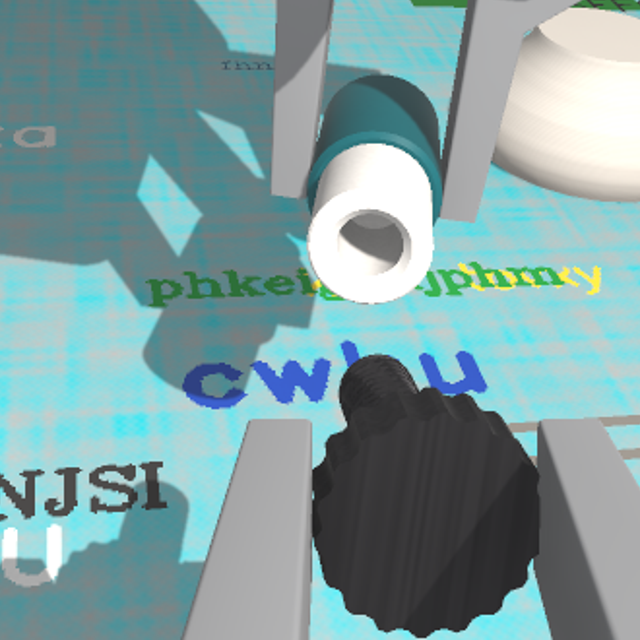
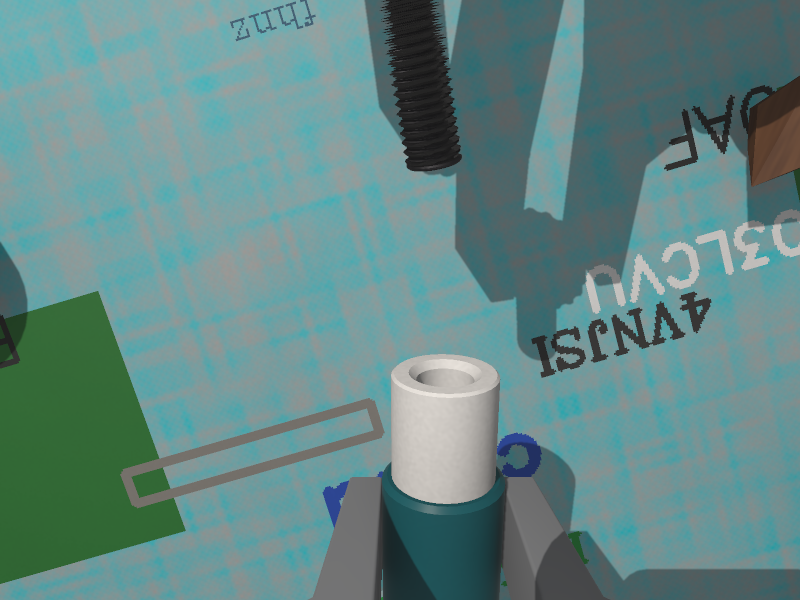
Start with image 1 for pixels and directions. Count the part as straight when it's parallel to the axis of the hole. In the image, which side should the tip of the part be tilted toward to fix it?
Right
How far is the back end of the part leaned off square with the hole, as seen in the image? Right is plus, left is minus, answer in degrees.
11°
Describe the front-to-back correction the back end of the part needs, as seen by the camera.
Leaning away from the camera
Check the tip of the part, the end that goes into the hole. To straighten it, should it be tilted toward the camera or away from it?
Toward the camera
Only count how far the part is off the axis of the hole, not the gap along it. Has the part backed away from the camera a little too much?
Yes
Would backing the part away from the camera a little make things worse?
Yes
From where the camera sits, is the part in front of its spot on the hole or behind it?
behind
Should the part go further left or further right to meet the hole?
left
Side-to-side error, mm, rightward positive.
1.9 mm
